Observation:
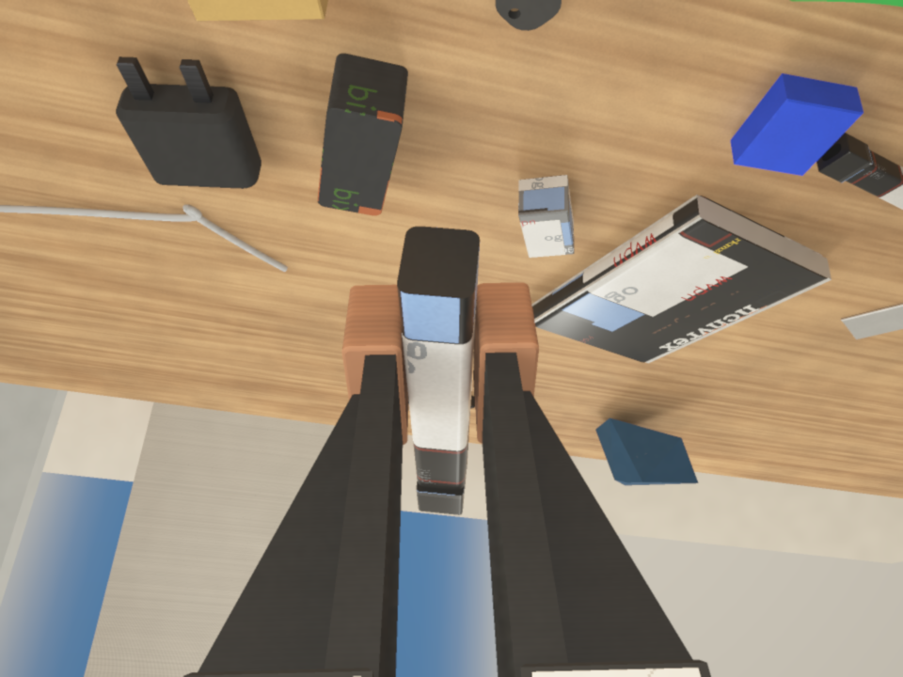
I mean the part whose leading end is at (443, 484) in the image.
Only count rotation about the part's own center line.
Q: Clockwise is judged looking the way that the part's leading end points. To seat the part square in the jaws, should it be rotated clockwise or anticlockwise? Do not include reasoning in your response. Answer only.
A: Anticlockwise
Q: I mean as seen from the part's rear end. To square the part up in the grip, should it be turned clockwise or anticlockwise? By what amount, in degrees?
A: Anticlockwise, 7 degrees
